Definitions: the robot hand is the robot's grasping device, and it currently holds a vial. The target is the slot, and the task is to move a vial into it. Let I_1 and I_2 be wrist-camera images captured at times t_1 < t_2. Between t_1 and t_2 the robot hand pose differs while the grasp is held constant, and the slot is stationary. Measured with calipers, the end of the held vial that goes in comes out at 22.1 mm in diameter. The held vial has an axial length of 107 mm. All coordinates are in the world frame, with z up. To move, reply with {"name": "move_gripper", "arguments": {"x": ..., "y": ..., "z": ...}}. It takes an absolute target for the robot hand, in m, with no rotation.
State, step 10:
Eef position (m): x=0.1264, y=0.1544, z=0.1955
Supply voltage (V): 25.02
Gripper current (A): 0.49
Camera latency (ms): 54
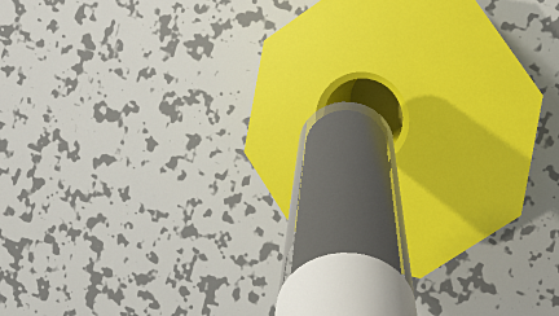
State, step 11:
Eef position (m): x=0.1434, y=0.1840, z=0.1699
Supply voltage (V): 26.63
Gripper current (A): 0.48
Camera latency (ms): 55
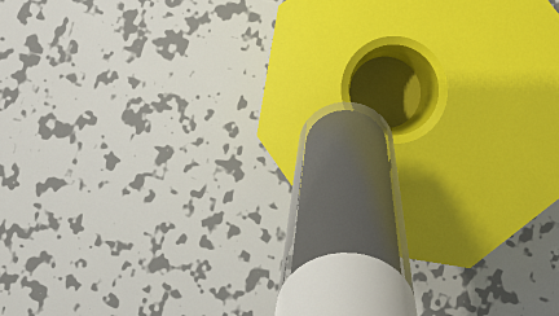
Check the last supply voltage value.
26.63 V
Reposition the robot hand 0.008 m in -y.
{"name": "move_gripper", "arguments": {"x": 0.1434, "y": 0.1760, "z": 0.1699}}
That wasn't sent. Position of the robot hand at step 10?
x=0.1264, y=0.1544, z=0.1955
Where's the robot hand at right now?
x=0.1434, y=0.1840, z=0.1699
